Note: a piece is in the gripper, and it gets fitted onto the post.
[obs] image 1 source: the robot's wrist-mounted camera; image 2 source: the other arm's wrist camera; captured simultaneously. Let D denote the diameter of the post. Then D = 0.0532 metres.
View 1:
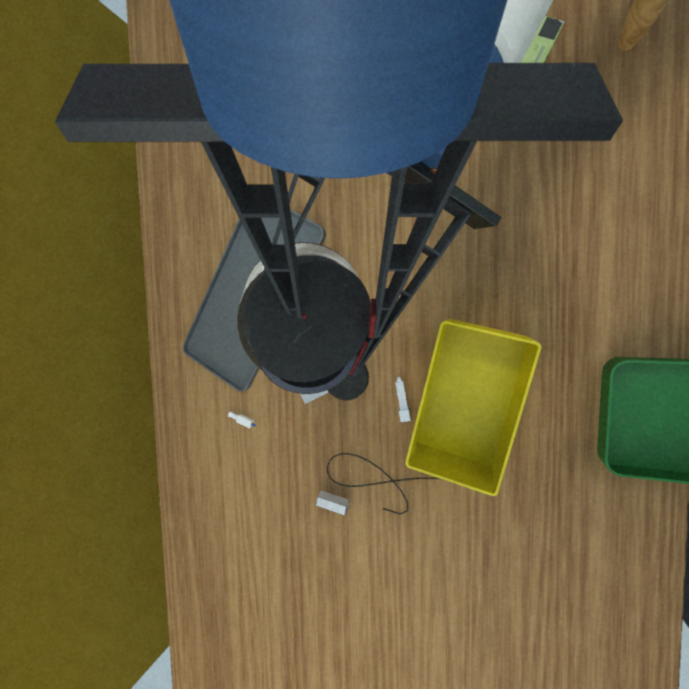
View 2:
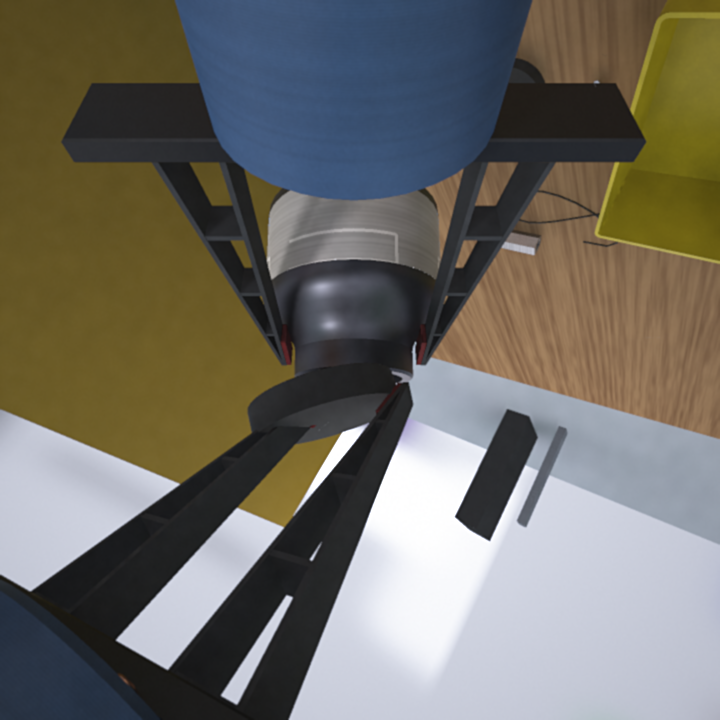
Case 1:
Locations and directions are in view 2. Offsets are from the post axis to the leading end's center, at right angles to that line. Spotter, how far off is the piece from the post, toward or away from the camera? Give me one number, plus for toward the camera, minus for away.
+19.7 mm

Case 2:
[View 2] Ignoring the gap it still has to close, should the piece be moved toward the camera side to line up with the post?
No

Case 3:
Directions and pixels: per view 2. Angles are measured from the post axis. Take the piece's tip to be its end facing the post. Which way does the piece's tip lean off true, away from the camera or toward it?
Away

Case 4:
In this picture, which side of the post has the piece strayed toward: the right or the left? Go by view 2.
It has strayed toward the left.

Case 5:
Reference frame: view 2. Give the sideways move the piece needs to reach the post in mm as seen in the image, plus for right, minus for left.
+13.7 mm

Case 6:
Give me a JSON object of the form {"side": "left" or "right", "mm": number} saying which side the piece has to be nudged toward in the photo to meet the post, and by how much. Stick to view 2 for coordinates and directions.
{"side": "right", "mm": 13.7}

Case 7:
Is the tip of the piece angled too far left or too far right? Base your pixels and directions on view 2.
Too far left
